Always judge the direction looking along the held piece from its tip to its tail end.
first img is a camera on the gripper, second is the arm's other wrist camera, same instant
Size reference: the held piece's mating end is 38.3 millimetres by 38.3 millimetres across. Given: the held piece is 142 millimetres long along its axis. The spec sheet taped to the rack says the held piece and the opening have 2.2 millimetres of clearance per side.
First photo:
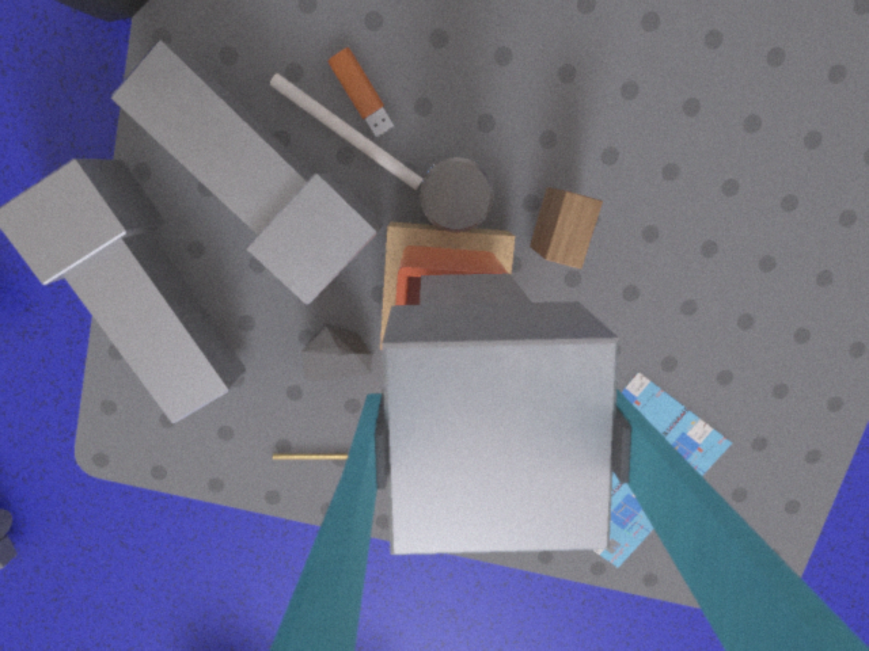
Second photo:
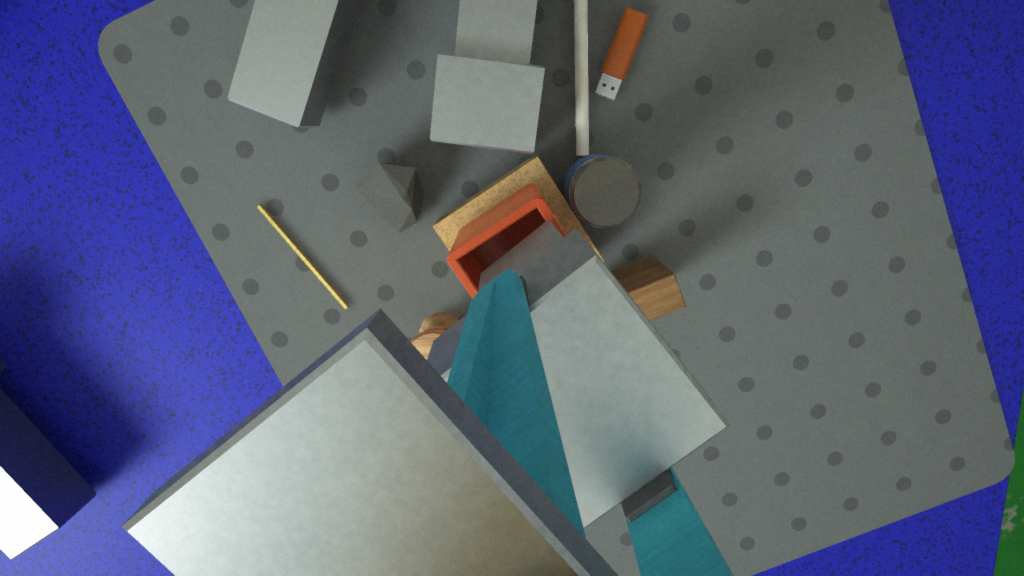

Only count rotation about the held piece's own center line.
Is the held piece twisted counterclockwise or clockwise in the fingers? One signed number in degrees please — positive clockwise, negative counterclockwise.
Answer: 0
